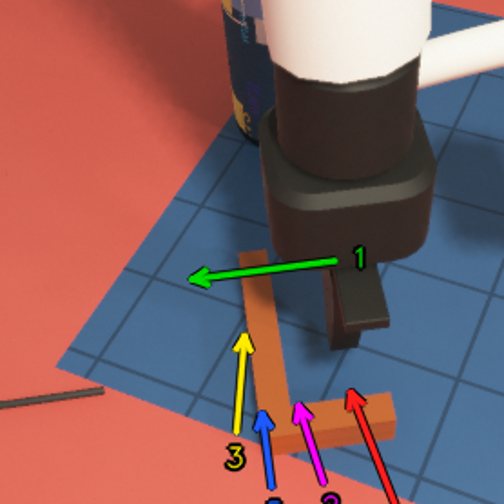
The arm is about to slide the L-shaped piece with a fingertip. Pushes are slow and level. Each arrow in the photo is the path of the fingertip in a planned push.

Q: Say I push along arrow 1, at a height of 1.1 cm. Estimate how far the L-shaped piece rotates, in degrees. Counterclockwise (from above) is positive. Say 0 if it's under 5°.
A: 31
